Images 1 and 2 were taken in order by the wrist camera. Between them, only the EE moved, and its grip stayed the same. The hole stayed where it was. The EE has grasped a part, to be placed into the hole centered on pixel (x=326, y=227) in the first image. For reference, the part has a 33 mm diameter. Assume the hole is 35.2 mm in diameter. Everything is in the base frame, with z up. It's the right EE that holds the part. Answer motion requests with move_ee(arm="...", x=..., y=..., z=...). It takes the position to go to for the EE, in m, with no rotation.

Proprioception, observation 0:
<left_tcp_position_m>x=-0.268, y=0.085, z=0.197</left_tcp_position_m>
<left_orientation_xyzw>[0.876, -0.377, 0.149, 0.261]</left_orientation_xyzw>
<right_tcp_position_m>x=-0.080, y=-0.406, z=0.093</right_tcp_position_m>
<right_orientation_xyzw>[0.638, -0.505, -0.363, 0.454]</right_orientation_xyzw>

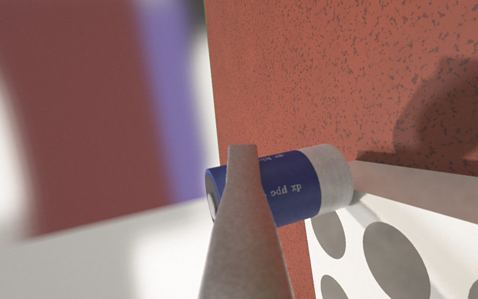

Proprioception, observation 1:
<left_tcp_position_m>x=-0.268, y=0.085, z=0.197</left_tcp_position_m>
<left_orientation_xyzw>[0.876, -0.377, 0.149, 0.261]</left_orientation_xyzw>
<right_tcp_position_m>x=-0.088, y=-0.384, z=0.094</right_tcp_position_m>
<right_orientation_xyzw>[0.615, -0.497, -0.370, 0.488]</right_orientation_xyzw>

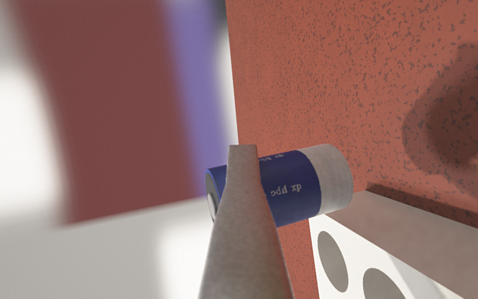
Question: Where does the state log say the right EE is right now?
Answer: x=-0.088, y=-0.384, z=0.094
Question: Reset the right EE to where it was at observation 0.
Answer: move_ee(arm="right", x=-0.080, y=-0.406, z=0.093)
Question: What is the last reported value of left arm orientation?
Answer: [0.876, -0.377, 0.149, 0.261]
